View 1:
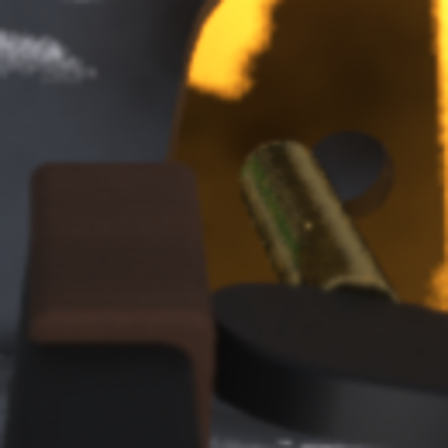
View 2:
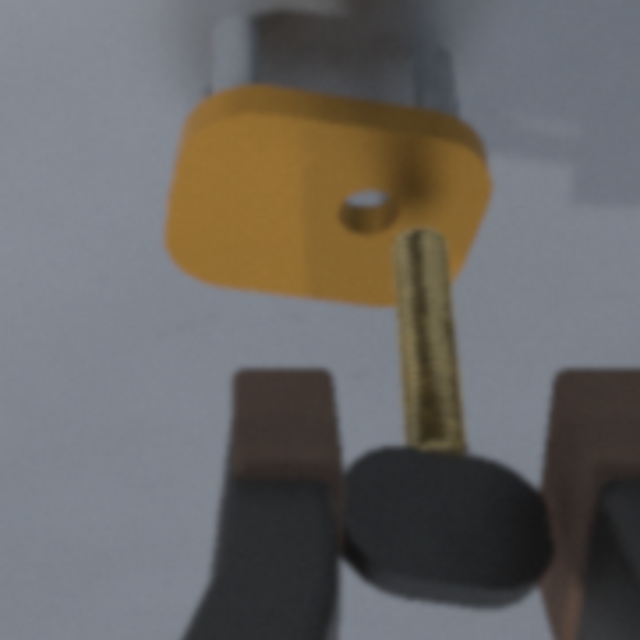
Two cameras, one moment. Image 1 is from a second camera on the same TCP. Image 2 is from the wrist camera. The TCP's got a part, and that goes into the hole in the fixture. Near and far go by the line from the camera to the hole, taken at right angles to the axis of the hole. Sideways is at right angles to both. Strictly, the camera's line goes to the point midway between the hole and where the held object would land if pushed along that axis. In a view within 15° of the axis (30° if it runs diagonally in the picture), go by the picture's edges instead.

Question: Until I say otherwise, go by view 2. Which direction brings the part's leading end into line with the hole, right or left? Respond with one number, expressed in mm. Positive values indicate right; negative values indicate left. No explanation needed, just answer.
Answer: -5
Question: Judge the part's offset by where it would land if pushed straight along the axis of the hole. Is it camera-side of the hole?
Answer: No.
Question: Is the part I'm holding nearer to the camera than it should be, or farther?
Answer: It's farther than it should be.
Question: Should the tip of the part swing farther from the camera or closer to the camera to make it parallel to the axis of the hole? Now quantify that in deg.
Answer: 0°
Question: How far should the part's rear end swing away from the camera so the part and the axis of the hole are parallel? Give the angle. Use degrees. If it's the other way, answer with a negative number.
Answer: 0
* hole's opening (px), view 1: (348, 175)
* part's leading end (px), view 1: (280, 180)
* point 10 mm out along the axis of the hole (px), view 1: (370, 218)
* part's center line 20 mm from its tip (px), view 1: (329, 274)
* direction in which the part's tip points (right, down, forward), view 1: [-0.04, -0.17, 0.99]
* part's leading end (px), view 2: (419, 244)
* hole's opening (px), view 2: (368, 213)
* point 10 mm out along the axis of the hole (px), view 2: (374, 280)
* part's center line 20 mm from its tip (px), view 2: (431, 390)
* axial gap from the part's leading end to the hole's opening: 4 mm
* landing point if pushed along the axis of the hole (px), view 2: (416, 219)
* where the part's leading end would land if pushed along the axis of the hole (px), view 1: (274, 164)
